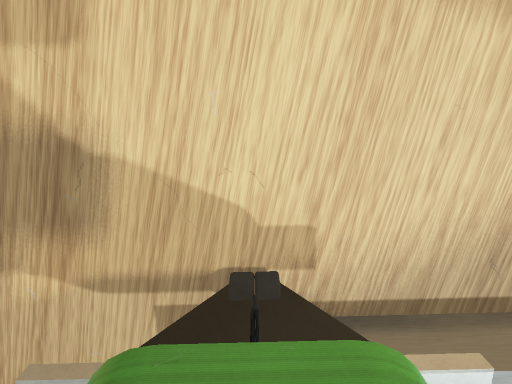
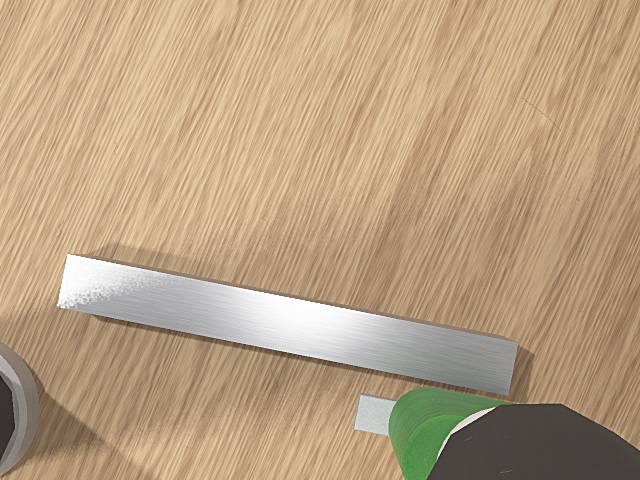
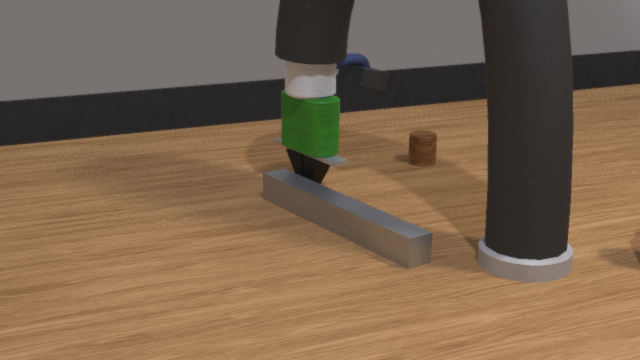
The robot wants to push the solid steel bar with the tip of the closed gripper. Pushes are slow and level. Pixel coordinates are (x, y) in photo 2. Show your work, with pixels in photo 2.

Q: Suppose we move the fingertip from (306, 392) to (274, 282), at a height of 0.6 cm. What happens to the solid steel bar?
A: Center of mass: (288, 321)
Looking along the push, its line passes 0.2 cm left of the center of mass.
That leaves almost no lever to turn it.
Answer: It slides along with almost no turn.
